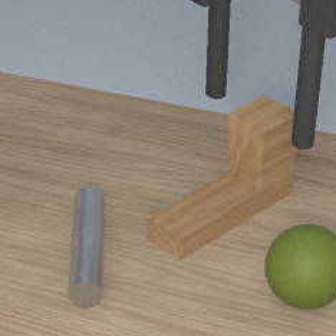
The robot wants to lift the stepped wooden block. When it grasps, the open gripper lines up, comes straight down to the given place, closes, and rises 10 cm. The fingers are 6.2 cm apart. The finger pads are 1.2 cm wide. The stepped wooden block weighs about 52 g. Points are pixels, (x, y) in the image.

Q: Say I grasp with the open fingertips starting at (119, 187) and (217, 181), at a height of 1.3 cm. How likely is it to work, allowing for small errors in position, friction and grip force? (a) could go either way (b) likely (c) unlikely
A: c
